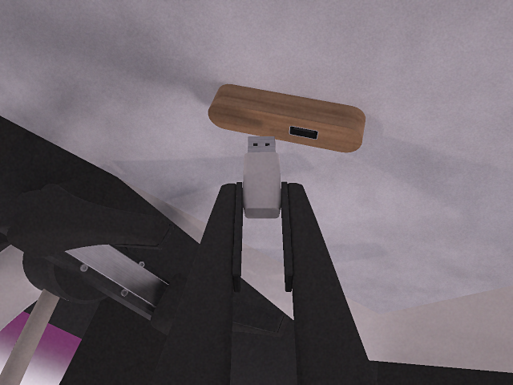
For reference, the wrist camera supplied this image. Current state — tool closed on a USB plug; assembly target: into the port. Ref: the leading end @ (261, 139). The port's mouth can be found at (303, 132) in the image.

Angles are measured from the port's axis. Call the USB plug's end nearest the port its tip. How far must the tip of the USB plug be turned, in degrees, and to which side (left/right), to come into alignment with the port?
13 degrees, right
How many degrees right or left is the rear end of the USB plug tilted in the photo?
13° right.
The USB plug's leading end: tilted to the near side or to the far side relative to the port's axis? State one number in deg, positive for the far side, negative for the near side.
9
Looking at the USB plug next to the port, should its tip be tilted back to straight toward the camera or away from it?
Its tip should be tilted back toward the camera.
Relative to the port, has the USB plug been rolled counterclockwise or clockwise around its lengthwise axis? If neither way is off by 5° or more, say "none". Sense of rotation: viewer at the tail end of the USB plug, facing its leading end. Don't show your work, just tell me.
none
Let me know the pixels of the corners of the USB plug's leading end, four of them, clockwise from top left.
(248, 136), (274, 135), (274, 143), (248, 143)
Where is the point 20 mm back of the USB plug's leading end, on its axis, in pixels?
(261, 171)
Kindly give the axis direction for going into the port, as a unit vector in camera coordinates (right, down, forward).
[0.26, -0.79, 0.56]
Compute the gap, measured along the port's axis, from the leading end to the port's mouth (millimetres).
9.9
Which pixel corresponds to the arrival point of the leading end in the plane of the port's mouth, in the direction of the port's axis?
(266, 124)
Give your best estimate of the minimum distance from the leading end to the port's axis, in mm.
17.4
